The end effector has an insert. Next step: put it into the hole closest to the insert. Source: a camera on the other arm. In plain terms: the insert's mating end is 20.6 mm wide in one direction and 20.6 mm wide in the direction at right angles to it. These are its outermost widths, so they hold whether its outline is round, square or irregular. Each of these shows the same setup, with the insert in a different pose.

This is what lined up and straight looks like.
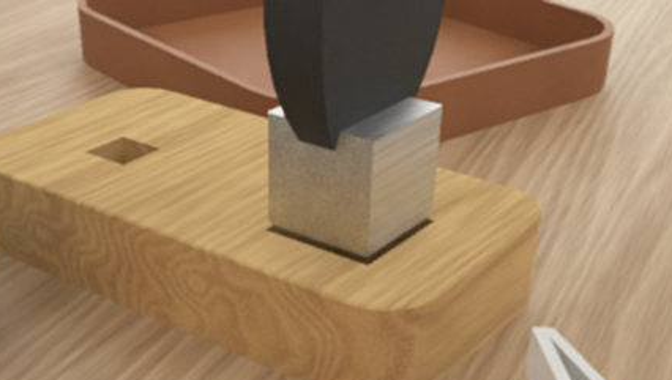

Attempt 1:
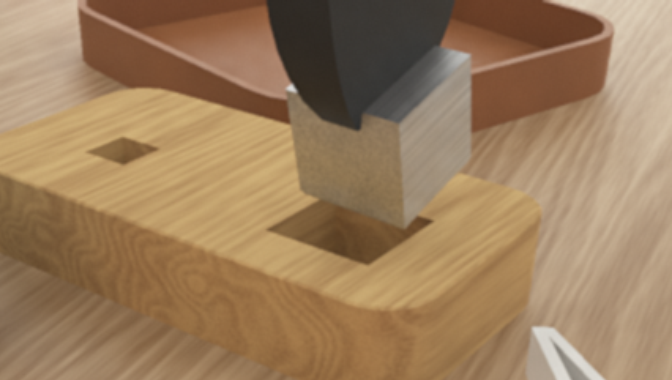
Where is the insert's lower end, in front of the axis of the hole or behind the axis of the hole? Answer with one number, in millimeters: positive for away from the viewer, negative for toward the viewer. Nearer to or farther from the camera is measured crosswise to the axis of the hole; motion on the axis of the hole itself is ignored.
-2.3
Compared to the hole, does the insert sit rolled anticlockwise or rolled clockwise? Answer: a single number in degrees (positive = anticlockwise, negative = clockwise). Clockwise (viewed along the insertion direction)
0
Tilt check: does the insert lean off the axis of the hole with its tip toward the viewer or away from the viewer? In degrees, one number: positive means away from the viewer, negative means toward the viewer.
14
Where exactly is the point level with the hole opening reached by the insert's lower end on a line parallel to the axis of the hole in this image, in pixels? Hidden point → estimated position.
(382, 232)
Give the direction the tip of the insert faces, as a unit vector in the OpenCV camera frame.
[0.11, 0.68, 0.73]

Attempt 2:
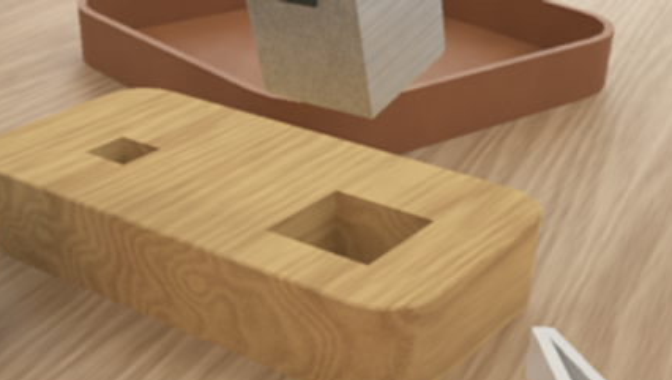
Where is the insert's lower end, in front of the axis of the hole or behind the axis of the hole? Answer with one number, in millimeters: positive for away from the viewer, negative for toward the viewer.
-2.9
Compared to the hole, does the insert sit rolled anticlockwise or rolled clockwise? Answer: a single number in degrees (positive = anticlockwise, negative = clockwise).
-1
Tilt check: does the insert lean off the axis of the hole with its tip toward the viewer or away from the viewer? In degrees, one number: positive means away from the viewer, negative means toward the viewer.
12
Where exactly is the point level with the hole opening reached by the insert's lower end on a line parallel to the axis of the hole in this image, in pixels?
(349, 232)
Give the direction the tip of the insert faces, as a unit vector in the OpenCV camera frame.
[0.17, 0.70, 0.69]

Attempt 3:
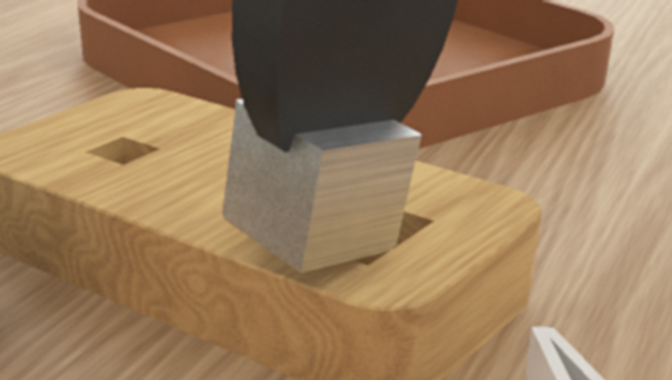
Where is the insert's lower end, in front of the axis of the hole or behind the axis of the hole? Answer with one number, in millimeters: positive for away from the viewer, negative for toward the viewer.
-11.4
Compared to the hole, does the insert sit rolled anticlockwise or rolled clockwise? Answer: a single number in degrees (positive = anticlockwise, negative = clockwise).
-13
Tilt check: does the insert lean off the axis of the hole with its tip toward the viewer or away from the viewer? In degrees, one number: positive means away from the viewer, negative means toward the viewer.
-1
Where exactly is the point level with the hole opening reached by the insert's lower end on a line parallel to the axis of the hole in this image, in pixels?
(307, 254)
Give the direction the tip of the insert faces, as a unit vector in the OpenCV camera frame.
[-0.16, 0.83, 0.54]

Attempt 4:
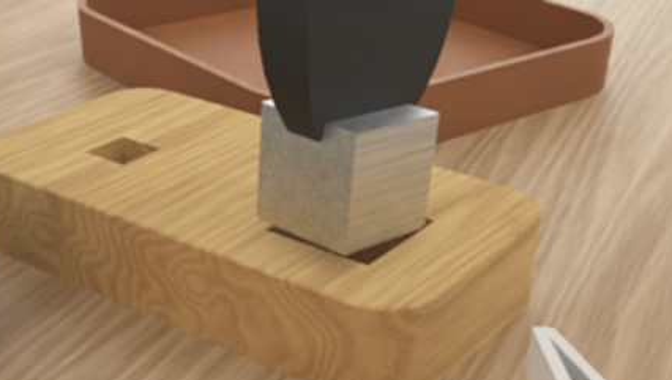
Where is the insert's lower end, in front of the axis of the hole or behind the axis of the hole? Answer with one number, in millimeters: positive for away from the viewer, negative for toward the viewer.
-2.6
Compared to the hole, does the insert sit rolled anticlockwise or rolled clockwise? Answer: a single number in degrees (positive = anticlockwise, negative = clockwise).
-7
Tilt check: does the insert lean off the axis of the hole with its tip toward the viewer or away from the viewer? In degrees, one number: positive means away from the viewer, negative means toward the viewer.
-5
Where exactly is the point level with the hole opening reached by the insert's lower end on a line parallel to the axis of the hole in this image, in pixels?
(340, 231)
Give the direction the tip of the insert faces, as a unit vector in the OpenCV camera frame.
[-0.07, 0.87, 0.49]

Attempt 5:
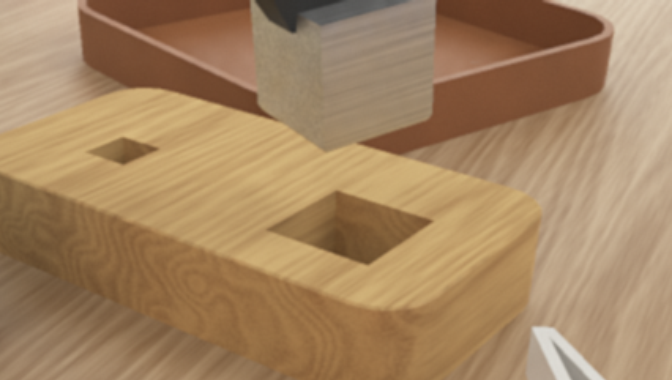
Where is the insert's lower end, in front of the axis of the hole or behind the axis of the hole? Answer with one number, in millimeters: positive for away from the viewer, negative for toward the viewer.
0.1
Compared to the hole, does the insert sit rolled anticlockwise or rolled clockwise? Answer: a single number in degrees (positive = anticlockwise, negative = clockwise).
-21
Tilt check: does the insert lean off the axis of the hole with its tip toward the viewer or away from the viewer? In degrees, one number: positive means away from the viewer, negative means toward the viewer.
5
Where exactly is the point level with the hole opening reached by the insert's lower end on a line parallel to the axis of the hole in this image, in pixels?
(340, 224)
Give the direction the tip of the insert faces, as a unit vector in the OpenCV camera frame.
[0.04, 0.78, 0.62]

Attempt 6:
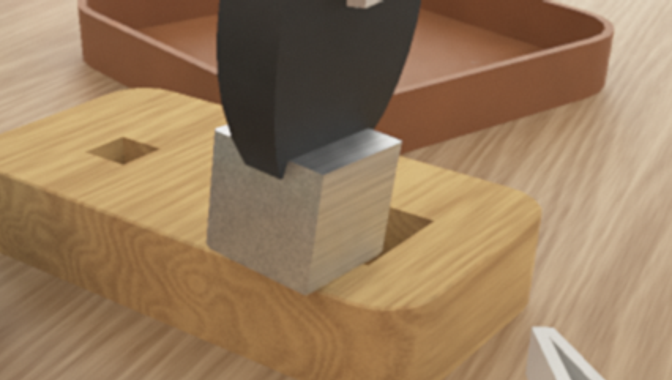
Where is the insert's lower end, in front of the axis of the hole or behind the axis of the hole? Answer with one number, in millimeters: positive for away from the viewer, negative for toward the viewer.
-14.0
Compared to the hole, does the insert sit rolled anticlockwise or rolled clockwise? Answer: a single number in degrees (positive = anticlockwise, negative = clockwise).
-1
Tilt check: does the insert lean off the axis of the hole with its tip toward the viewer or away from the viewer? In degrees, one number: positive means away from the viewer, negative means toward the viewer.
0
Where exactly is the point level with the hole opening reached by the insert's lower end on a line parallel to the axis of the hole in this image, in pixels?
(294, 261)
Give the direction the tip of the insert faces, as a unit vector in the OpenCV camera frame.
[-0.12, 0.82, 0.56]
